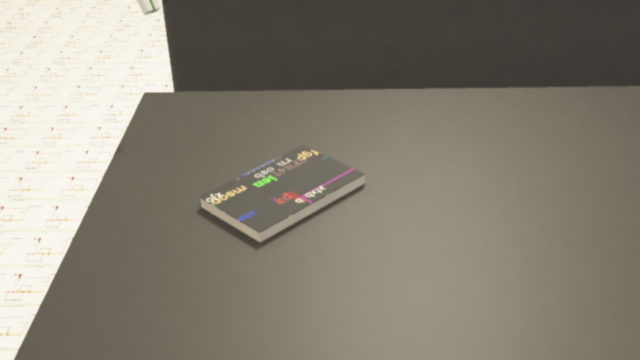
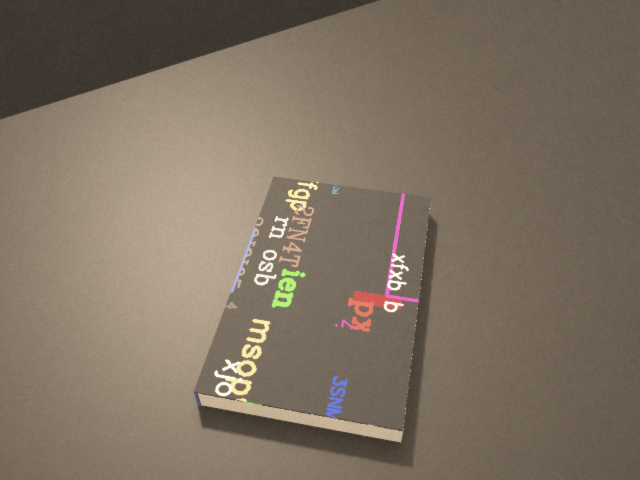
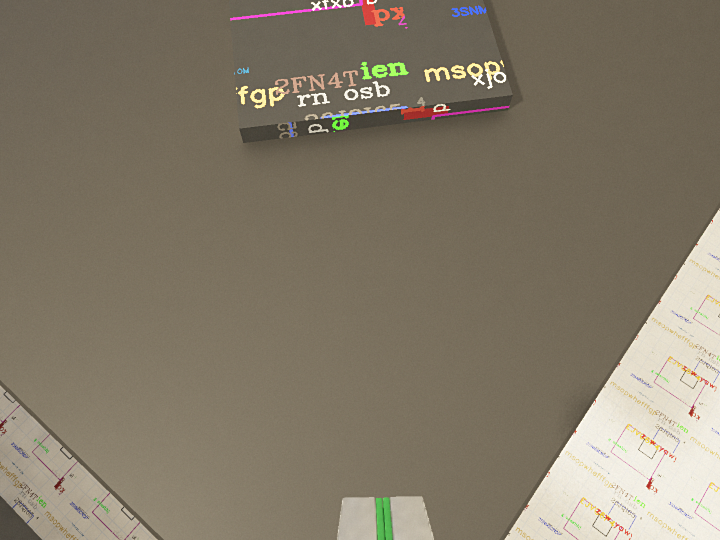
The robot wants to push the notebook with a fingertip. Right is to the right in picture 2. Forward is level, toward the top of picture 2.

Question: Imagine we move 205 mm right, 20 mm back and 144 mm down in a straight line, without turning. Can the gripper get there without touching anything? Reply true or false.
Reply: false
